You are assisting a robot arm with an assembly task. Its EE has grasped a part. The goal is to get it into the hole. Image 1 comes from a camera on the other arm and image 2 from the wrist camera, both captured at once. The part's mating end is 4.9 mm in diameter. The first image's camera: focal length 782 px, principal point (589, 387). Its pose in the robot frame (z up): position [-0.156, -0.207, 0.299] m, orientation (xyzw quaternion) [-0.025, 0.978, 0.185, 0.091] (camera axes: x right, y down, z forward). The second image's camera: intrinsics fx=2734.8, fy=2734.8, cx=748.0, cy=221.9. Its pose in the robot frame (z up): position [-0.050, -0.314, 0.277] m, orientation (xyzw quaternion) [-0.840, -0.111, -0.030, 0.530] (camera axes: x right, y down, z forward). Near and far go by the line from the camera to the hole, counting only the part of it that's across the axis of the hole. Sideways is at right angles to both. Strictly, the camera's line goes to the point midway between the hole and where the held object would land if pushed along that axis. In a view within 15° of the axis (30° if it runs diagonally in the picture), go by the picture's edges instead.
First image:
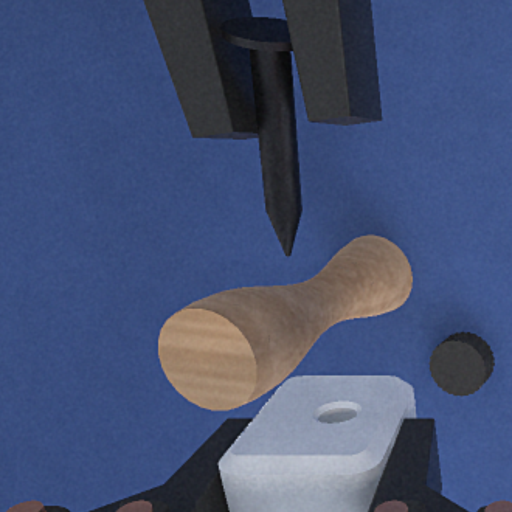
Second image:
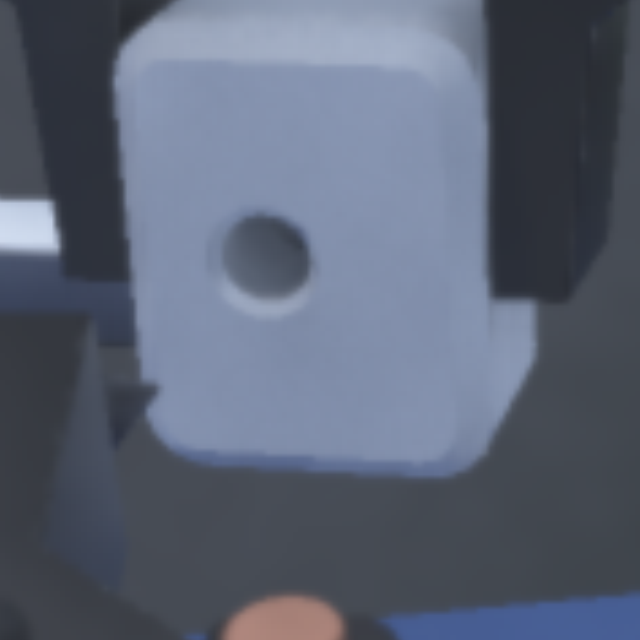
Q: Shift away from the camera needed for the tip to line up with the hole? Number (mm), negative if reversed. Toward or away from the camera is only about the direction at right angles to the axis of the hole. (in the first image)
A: +2
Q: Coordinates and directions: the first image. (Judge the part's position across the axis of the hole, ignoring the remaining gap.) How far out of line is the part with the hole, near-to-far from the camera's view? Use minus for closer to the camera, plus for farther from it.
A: -2 mm
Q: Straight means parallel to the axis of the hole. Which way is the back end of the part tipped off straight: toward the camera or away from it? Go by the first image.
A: The back end is tipped toward the camera.
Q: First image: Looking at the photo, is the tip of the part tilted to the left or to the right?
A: To the left.
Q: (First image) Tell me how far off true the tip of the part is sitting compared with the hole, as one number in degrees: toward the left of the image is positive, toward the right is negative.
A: 4°
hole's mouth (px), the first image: (337, 411)
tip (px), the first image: (288, 255)
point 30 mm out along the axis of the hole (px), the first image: (308, 234)
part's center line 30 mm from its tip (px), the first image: (269, 42)
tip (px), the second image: (153, 389)
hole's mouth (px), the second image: (262, 262)
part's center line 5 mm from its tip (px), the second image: (109, 406)
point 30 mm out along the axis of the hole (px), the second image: (102, 449)
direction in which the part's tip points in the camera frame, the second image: [0.29, -0.14, 0.95]
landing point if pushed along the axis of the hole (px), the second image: (295, 224)
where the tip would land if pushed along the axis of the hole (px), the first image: (316, 420)
